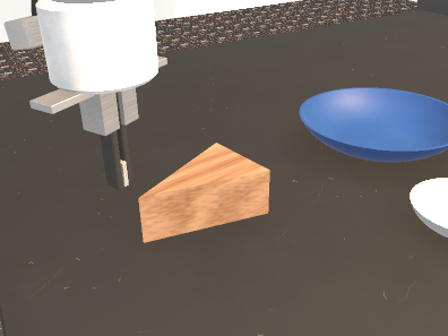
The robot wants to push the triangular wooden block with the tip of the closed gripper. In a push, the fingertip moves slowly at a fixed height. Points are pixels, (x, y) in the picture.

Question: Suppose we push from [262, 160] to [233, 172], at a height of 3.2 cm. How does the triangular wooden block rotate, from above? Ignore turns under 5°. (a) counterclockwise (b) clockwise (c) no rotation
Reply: c
